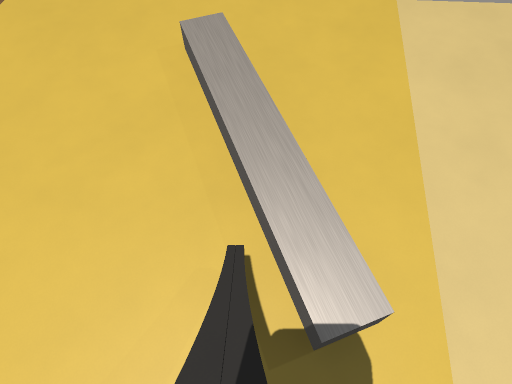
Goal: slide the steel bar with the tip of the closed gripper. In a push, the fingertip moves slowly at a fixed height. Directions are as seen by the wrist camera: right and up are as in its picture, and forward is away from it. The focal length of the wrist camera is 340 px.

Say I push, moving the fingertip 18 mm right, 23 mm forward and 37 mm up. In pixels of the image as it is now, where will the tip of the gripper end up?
(269, 182)

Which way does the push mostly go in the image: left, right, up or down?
up

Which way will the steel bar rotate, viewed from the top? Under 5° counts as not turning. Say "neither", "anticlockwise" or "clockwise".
anticlockwise

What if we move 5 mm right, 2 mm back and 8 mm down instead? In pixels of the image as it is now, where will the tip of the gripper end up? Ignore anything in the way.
(246, 268)

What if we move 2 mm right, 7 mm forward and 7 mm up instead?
(239, 236)

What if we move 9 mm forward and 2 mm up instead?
(237, 245)

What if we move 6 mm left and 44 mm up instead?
(224, 168)

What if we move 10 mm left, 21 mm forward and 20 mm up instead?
(221, 210)
